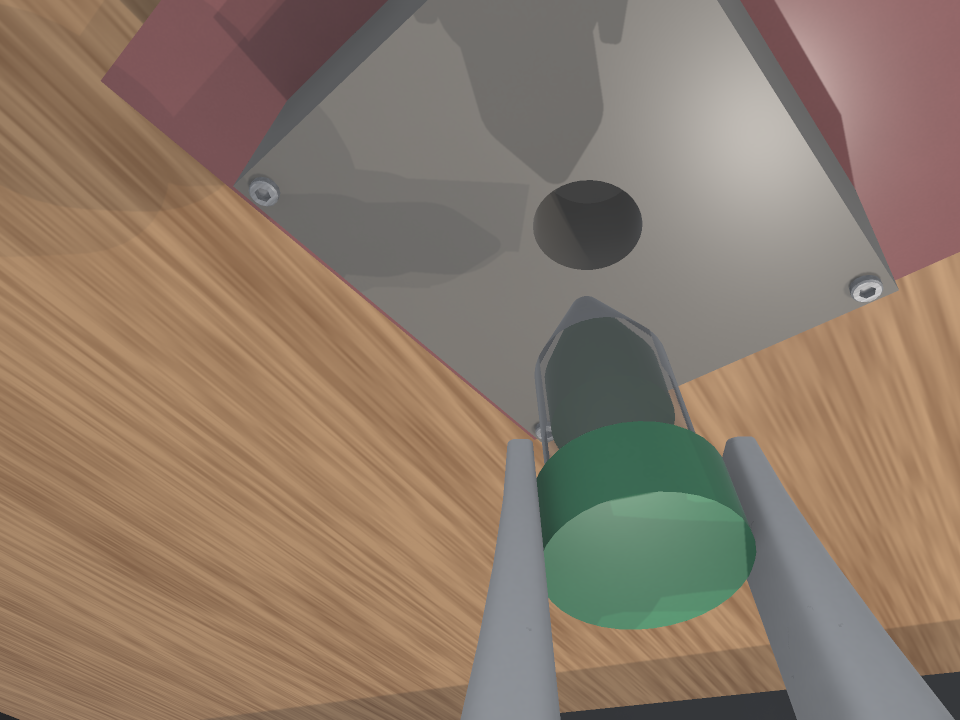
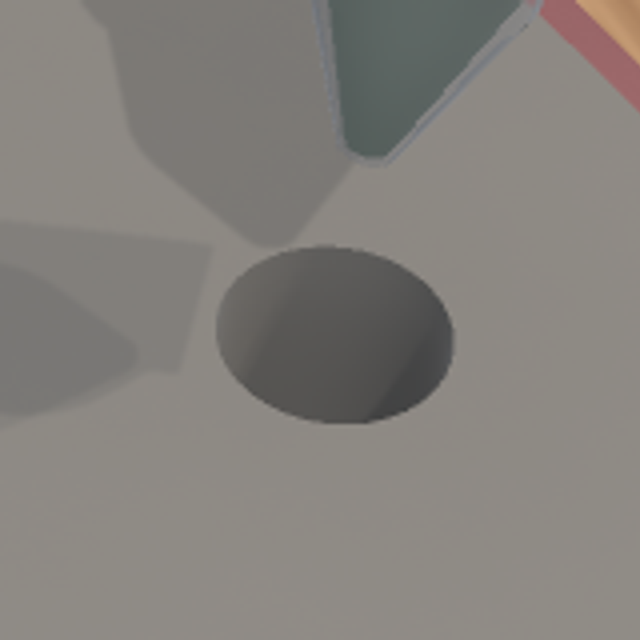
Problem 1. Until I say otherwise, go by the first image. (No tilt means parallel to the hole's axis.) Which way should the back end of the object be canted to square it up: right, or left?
It should be canted left.

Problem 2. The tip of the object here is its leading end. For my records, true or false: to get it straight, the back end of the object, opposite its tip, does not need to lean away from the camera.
False
